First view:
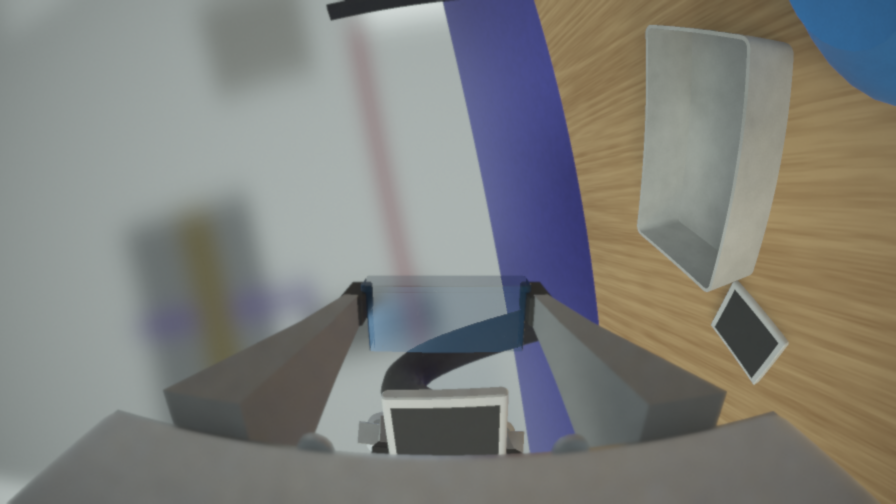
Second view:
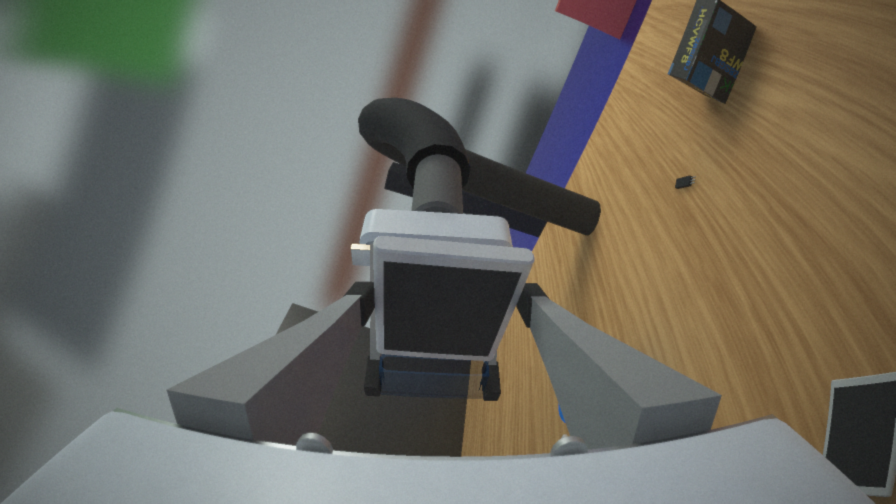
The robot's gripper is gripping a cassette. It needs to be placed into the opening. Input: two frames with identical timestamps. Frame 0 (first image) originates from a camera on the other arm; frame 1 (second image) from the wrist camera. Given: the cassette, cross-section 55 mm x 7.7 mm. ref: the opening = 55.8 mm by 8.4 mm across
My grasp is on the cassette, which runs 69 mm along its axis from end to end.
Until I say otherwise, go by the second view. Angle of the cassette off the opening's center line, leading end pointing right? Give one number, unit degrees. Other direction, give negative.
-2

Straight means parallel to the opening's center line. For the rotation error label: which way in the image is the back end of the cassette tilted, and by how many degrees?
Right, 2°

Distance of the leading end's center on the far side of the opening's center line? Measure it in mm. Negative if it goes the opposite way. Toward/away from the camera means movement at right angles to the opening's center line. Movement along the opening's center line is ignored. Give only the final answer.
-7

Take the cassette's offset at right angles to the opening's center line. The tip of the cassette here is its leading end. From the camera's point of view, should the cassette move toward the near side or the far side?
Toward the far side.

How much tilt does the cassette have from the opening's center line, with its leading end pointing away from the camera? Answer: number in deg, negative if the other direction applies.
1
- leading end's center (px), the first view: (444, 393)
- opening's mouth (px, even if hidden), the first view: (446, 346)
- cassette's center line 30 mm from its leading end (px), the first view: (447, 444)
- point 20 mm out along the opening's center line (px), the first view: (446, 389)
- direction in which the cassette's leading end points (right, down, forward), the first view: [-0.04, -0.97, -0.24]
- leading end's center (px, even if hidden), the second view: (435, 351)
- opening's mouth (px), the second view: (434, 365)
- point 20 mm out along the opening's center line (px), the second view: (436, 346)
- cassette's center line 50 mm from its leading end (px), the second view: (448, 284)
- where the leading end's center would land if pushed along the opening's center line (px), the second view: (432, 377)
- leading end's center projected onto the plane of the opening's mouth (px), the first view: (444, 338)

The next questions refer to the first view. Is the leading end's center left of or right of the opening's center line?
left
